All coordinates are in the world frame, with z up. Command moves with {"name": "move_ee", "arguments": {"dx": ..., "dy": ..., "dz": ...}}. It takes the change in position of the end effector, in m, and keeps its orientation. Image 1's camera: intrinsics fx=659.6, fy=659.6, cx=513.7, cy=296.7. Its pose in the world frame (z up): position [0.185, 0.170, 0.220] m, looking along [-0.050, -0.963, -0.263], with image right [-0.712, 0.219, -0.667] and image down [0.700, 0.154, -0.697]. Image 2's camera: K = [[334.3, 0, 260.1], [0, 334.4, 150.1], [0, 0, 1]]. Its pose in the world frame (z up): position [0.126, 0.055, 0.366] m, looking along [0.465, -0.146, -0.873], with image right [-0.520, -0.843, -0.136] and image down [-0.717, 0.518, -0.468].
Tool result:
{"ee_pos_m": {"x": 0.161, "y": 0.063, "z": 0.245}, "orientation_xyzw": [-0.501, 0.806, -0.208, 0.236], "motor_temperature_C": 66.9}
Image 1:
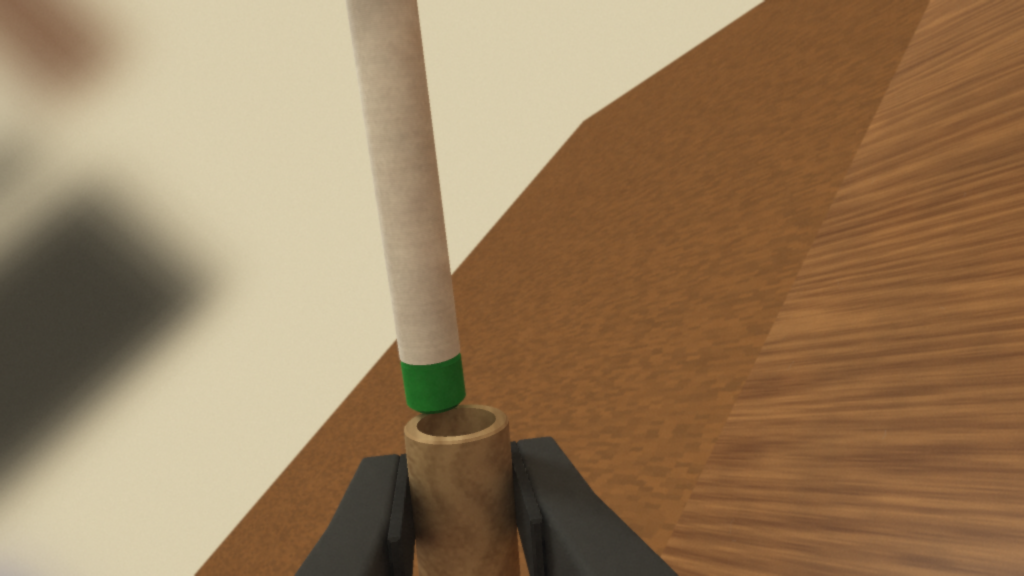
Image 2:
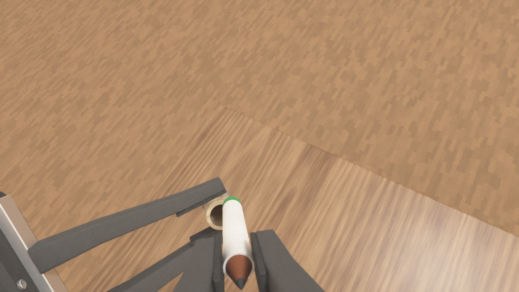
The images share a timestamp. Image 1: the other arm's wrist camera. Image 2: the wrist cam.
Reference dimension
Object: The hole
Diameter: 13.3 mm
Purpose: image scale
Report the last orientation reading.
[-0.501, 0.806, -0.208, 0.236]
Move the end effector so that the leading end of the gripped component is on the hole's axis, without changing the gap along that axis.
{"name": "move_ee", "arguments": {"dx": -0.002, "dy": 0.008, "dz": -0.001}}
